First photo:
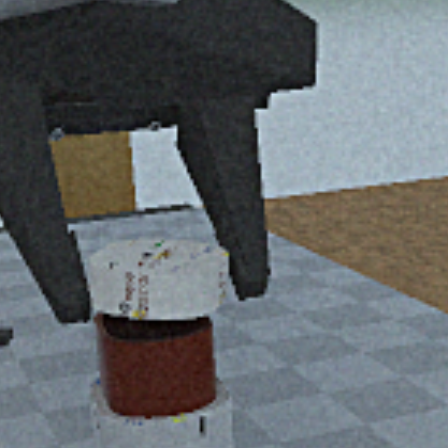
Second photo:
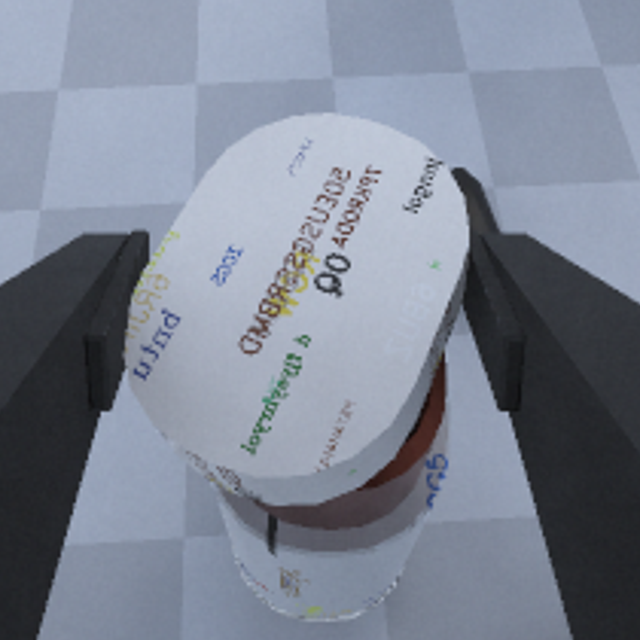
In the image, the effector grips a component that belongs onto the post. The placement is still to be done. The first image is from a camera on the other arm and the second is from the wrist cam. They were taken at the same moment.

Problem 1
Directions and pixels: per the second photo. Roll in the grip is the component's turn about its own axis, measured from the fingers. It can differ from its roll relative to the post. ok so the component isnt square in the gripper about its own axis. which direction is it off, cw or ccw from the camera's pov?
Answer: cw

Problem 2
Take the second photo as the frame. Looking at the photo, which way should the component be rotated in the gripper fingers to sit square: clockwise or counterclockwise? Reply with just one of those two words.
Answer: counterclockwise

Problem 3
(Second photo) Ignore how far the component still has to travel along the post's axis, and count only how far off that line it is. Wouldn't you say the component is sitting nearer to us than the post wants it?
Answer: Yes

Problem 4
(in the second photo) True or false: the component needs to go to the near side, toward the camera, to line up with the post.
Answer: False

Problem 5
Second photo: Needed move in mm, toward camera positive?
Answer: -1 mm

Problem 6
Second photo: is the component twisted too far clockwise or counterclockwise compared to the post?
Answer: clockwise

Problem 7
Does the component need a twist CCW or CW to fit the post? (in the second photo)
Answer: It needs a 24° twist CCW.

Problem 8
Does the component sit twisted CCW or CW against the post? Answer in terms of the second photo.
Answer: It sits twisted 24° CW.

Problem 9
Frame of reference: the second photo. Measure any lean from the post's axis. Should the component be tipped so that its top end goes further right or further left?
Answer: right

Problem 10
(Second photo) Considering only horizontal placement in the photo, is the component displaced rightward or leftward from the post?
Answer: It's displaced leftward.
